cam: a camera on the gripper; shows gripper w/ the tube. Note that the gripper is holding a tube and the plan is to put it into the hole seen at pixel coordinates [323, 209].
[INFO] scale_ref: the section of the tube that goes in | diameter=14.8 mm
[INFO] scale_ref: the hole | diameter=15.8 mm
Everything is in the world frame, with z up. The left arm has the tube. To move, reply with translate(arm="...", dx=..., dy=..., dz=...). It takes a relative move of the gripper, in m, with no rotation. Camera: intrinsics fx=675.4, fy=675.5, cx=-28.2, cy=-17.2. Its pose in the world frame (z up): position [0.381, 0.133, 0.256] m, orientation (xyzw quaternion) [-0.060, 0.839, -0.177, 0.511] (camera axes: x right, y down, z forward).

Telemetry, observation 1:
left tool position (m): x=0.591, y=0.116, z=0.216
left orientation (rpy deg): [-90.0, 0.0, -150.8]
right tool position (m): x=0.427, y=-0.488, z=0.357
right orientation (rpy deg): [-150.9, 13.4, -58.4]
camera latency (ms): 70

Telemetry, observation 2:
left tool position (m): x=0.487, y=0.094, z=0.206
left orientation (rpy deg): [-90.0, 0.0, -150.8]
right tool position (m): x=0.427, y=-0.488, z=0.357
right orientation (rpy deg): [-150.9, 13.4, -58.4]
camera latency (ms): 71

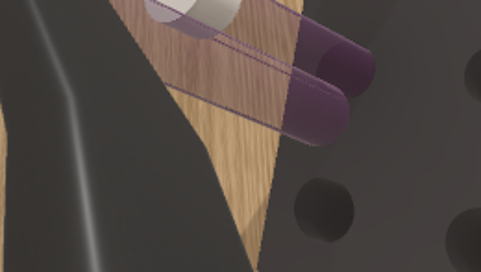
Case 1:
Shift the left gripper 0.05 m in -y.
translate(arm="left", dx=0.000, dy=-0.050, dz=0.000)

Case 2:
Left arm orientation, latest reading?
[-90.0, 0.0, -150.8]

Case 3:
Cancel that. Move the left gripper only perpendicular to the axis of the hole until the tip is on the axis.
translate(arm="left", dx=0.009, dy=0.019, dz=0.000)
